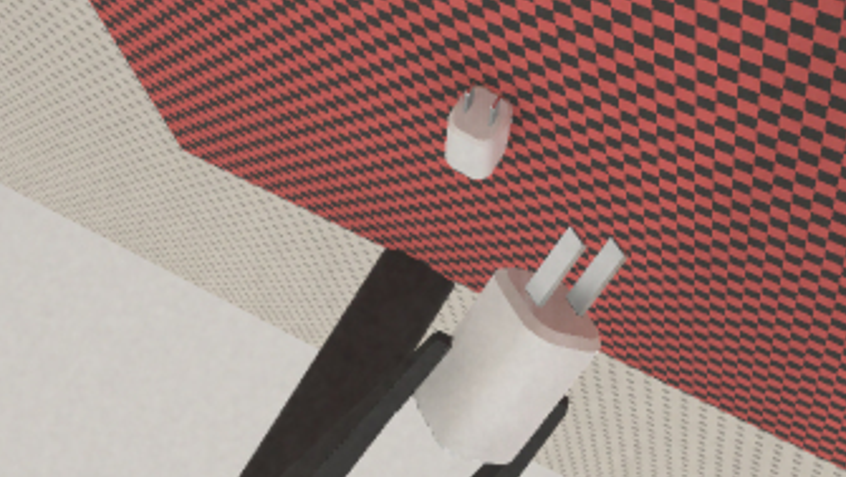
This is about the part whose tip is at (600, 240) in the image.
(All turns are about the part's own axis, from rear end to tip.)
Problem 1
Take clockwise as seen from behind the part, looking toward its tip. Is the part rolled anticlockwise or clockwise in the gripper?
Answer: Clockwise
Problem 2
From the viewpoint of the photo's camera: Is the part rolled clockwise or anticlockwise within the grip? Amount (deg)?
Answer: Anticlockwise, 28°
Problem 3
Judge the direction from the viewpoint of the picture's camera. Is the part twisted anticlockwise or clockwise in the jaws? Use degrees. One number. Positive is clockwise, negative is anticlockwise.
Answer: -28
